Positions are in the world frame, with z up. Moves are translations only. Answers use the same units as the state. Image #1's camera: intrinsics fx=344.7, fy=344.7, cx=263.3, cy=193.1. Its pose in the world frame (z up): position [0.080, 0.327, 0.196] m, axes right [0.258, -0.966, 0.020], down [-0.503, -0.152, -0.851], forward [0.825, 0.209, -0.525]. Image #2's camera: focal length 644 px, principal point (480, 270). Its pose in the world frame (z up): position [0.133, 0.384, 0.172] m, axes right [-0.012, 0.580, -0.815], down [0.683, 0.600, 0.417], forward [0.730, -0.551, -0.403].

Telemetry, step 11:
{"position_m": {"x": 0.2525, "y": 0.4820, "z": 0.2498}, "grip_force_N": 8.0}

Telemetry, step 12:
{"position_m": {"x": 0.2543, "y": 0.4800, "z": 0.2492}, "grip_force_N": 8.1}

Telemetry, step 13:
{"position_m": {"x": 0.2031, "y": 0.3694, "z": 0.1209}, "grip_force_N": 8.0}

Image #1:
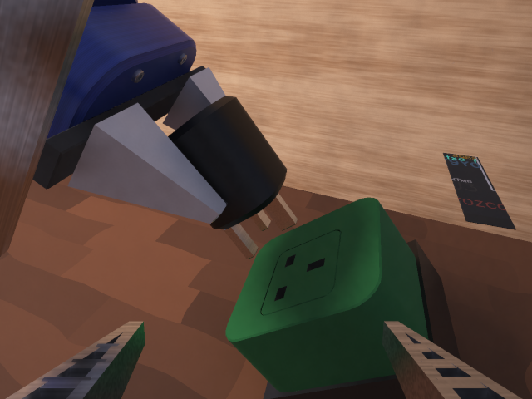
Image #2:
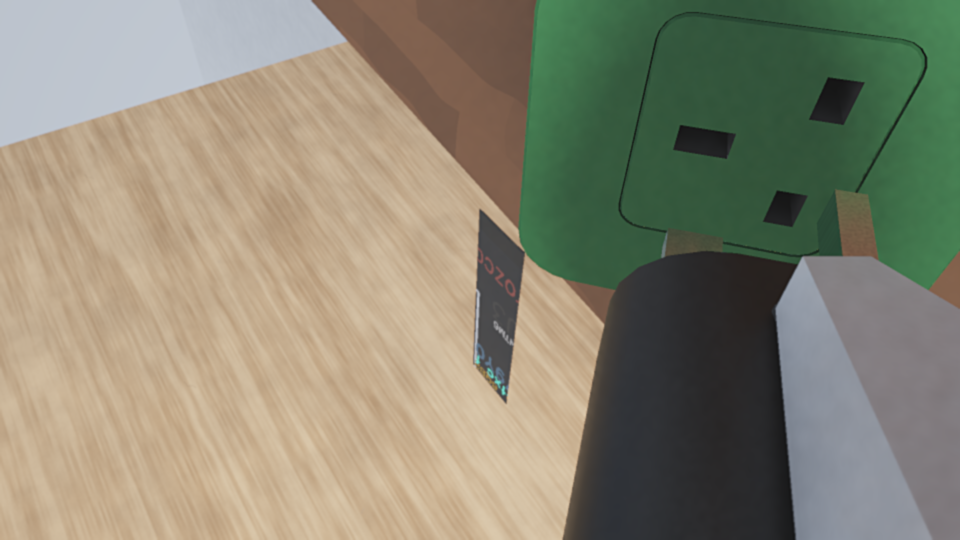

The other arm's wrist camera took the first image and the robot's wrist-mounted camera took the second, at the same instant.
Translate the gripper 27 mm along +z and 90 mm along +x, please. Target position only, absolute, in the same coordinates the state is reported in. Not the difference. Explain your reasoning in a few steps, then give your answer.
Now at {"x": 0.2031, "y": 0.3694, "z": 0.1209}
Move by {"x": 0.0900, "y": 0.0000, "z": 0.0270}
x: 0.2031 + 0.0900 = 0.2931
y: 0.3694 + 0.0000 = 0.3694
z: 0.1209 + 0.0270 = 0.1479
So: {"x": 0.2931, "y": 0.3694, "z": 0.1479}
